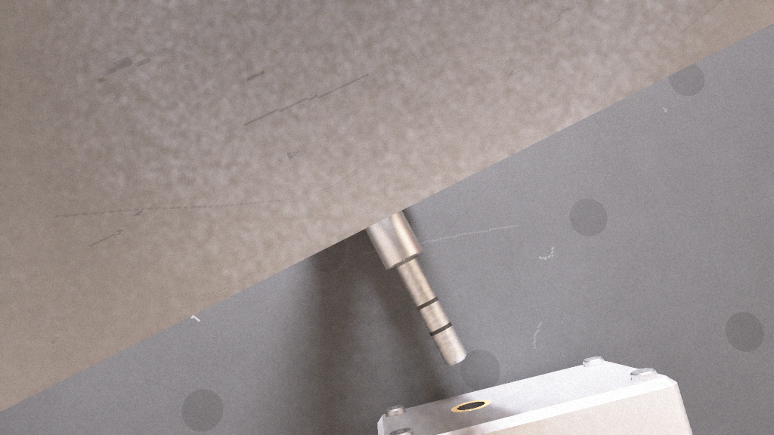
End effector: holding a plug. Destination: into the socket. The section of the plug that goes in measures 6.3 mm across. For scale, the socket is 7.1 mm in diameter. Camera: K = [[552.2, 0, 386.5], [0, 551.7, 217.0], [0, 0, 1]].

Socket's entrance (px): (471, 405)
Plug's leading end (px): (457, 361)
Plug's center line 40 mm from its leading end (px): (387, 227)
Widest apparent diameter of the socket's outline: 29 px
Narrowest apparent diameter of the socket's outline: 6 px
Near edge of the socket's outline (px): (471, 409)
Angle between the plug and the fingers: 90°
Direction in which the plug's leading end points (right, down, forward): [0.46, 0.88, -0.14]
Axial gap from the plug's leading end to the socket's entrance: 10 mm
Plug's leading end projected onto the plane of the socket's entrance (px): (467, 401)
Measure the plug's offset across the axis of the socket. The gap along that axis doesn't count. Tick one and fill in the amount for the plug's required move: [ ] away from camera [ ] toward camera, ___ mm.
Toward camera, 6 mm
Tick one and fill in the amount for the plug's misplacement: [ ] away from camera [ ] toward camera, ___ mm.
Away from camera, 6 mm
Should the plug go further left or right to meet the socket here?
right
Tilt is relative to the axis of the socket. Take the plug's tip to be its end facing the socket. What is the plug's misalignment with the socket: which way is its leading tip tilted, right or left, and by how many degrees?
Right, 14 degrees
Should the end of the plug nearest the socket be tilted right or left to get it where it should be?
left
